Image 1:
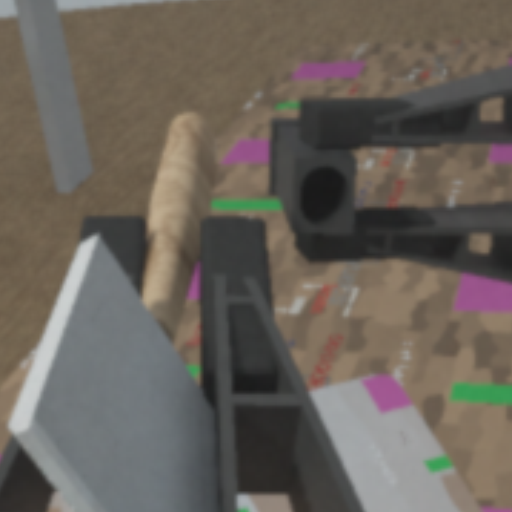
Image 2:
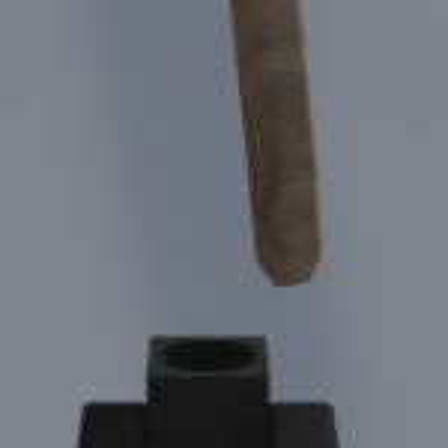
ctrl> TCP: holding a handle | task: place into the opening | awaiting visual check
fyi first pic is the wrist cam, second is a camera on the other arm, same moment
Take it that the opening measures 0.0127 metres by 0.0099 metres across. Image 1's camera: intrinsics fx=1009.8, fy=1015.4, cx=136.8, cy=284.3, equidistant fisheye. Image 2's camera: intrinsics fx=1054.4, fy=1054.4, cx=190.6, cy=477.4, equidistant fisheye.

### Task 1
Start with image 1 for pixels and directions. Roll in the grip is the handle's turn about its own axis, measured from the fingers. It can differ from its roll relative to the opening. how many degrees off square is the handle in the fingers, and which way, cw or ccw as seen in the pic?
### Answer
31.7° ccw

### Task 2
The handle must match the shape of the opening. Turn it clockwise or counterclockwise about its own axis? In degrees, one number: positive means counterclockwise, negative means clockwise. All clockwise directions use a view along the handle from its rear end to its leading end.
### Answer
-31.5

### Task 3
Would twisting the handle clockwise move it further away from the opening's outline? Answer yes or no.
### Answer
No

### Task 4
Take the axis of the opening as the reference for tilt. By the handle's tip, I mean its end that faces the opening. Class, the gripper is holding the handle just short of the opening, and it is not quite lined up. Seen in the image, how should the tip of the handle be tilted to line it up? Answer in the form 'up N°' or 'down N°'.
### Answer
down 6.0°

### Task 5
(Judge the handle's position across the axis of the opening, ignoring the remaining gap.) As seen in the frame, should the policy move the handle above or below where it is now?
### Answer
Below

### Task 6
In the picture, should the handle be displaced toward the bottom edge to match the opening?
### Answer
Yes

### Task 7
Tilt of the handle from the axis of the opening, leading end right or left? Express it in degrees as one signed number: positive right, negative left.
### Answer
4.1

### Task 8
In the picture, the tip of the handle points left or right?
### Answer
right
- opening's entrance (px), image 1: (324, 196)
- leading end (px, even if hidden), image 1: (195, 132)
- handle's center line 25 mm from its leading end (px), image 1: (187, 173)
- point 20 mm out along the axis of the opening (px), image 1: (339, 223)
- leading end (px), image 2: (291, 280)
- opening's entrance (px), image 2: (208, 355)
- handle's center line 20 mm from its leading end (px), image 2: (280, 154)
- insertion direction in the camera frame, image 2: [0.01, 0.85, 0.52]
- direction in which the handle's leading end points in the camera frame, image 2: [0.11, 0.88, 0.45]
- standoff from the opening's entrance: 0.5 mm
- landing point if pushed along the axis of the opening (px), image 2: (291, 283)
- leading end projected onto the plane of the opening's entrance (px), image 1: (195, 132)

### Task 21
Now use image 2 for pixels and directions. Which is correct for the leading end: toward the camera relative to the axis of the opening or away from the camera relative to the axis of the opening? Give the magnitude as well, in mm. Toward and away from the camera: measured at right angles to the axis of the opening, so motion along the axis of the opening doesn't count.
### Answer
away, 27.2 mm

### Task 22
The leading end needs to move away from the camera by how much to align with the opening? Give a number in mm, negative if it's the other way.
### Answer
-27.2
